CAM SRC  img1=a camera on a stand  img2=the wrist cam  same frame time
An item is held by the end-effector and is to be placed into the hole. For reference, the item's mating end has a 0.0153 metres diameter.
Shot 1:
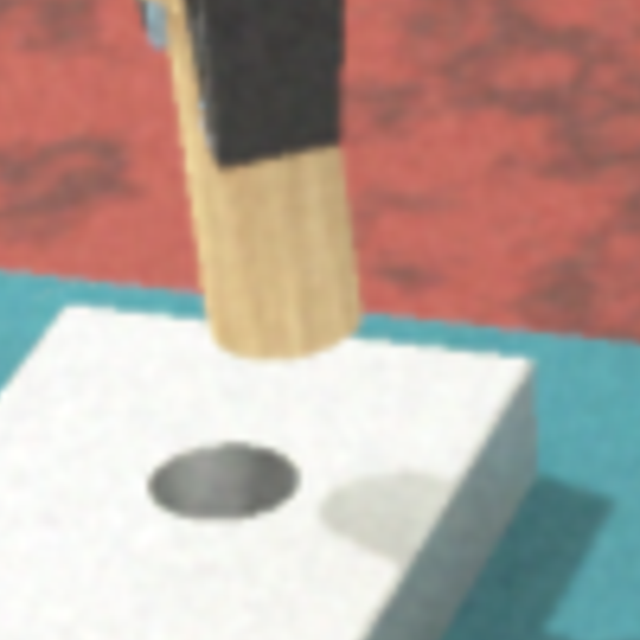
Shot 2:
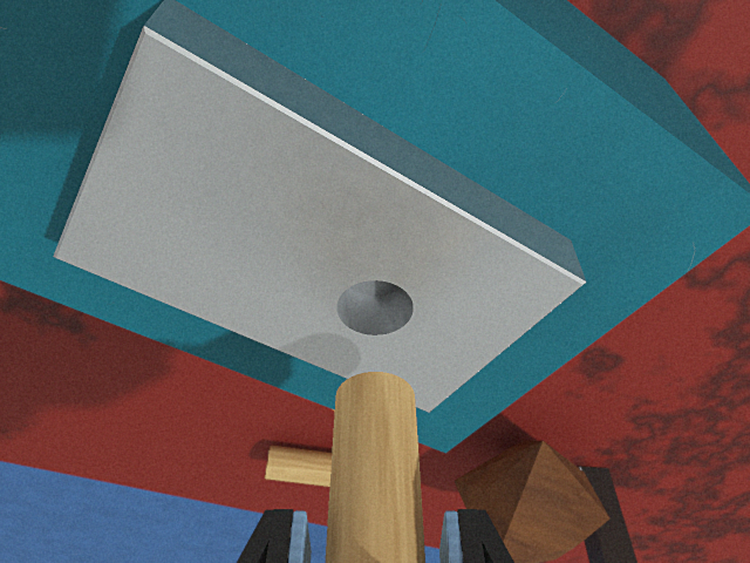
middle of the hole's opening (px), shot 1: (224, 482)
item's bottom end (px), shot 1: (285, 323)
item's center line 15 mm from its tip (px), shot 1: (268, 192)
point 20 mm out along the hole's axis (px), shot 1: (211, 310)
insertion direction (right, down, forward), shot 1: [0.02, 0.87, 0.49]
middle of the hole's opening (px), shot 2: (375, 309)
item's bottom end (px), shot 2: (375, 398)
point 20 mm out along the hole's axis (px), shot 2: (374, 386)
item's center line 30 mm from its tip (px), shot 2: (375, 549)
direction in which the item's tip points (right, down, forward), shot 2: [0.00, -0.63, 0.77]
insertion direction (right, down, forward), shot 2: [0.01, -0.67, 0.74]
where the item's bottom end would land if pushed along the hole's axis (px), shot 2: (375, 333)
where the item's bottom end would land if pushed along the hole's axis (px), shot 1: (296, 468)
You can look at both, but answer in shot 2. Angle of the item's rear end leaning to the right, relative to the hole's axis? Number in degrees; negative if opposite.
0.3
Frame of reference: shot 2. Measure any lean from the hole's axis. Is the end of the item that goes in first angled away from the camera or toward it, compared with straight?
away
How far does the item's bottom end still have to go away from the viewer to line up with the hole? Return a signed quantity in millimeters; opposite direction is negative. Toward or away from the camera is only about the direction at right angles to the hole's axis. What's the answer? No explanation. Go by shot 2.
-7.5
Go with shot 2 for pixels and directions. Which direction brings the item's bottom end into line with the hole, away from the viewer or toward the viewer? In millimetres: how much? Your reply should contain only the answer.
toward, 7.5 mm
